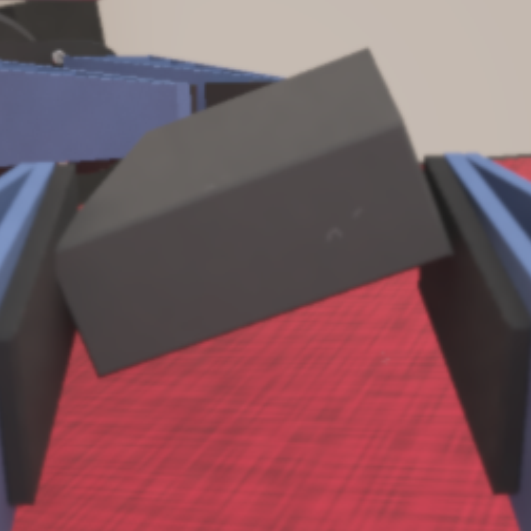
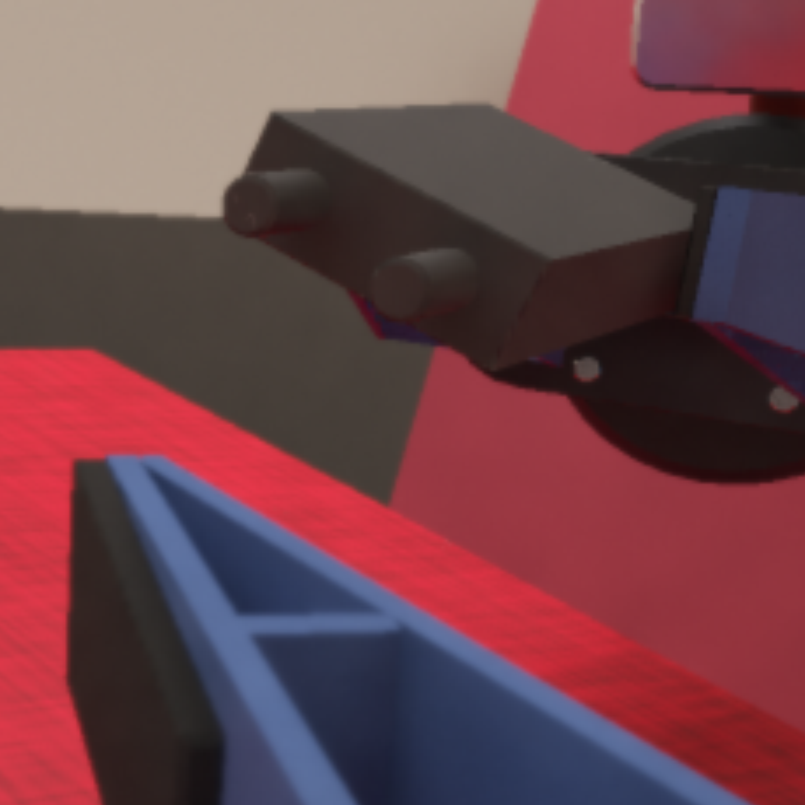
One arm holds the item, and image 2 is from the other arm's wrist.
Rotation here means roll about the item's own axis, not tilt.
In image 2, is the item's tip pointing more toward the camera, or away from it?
Toward
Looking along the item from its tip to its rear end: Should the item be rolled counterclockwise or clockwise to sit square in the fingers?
Counterclockwise
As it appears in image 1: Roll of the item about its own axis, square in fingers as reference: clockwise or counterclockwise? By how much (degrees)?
20 deg counterclockwise
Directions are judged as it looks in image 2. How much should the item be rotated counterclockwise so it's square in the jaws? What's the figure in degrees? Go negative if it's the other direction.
20
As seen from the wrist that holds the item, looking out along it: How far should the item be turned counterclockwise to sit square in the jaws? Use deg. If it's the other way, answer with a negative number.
-20
